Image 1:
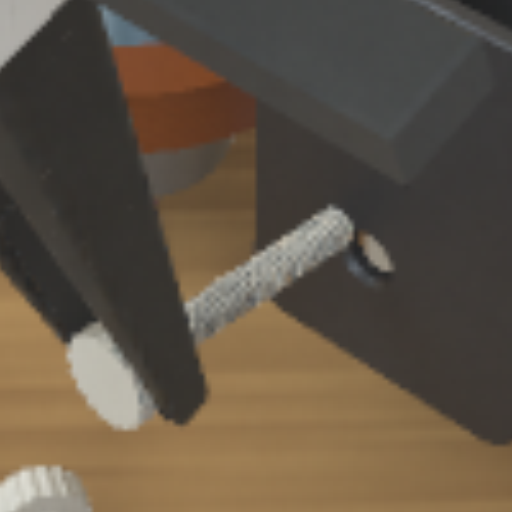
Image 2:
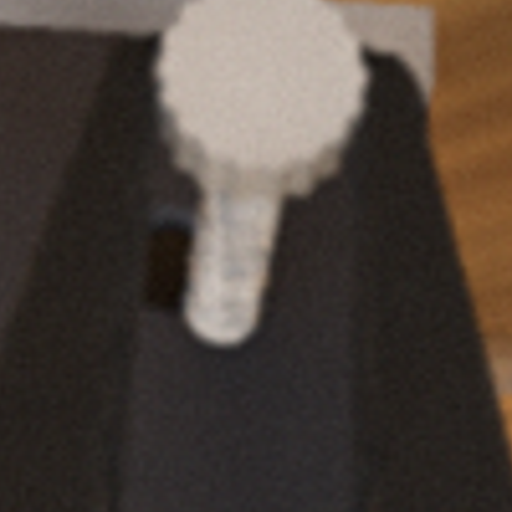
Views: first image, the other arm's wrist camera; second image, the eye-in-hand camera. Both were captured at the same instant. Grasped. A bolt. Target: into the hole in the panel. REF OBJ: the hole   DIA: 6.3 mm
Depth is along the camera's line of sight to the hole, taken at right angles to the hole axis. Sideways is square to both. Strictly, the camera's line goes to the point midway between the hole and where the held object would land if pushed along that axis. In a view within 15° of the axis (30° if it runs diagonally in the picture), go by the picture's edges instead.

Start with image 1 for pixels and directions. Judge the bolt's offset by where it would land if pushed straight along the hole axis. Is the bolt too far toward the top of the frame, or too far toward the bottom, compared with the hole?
Too far toward the top

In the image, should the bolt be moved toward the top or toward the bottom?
Bottom

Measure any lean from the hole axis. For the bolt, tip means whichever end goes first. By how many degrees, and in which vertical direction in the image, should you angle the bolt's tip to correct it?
2° up

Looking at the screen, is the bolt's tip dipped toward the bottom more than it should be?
Yes
